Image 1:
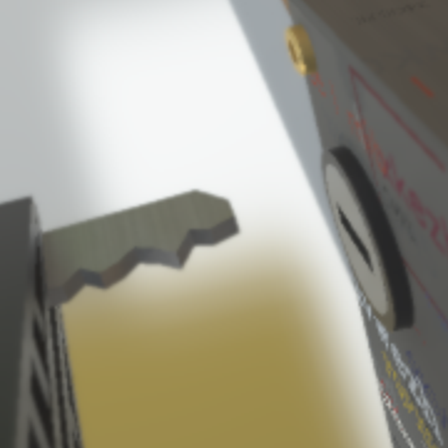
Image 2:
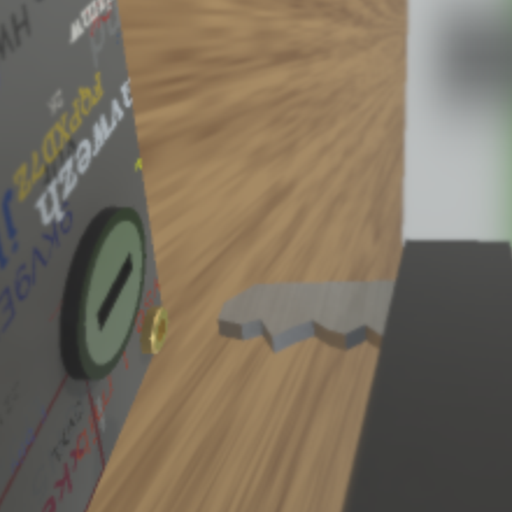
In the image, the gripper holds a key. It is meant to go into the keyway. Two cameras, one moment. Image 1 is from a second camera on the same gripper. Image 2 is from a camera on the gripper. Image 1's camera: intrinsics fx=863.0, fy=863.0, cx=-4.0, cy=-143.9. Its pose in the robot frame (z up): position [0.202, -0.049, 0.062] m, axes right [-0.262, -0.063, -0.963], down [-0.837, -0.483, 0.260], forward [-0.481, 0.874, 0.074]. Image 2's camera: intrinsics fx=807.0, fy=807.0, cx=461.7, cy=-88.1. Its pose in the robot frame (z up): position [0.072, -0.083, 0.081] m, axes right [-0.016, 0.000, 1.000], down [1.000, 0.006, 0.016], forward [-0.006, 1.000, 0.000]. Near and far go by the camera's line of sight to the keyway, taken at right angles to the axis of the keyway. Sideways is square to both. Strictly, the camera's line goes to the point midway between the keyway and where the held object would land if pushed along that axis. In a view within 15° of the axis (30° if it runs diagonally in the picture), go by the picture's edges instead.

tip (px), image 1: (235, 215)
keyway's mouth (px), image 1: (354, 236)
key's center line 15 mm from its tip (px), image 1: (99, 253)
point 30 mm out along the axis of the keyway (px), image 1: (77, 300)
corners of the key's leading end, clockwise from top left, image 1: (229, 198), (235, 214), (241, 232), (234, 216)
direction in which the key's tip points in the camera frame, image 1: [0.95, -0.31, -0.08]
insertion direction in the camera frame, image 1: [0.96, -0.26, -0.07]
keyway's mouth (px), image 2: (115, 290)
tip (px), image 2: (221, 318)
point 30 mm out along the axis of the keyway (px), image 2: (378, 294)
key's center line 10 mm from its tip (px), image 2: (307, 316)
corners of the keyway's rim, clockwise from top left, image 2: (129, 250), (132, 268), (99, 333), (96, 314)
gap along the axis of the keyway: 11 mm
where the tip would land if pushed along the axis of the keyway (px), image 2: (123, 317)
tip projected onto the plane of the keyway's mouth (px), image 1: (342, 190)
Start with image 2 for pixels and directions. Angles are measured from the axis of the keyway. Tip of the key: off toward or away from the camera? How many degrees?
Away, 2°
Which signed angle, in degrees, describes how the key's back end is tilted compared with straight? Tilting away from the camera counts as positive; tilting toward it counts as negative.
-2°
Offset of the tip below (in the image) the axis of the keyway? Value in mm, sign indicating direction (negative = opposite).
+3
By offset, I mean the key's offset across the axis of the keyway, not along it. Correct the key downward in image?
No
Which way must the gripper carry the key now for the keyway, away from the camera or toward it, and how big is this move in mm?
Toward the camera, 4 mm.
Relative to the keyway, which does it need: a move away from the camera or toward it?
toward
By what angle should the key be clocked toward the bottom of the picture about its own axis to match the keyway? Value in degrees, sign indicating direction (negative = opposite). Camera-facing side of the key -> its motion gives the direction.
+6
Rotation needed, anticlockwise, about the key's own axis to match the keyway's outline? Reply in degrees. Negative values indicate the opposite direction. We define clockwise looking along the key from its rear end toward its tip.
+6
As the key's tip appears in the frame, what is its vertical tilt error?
Tip tilted down
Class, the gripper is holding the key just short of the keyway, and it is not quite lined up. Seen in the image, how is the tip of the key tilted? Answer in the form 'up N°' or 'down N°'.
down 2°
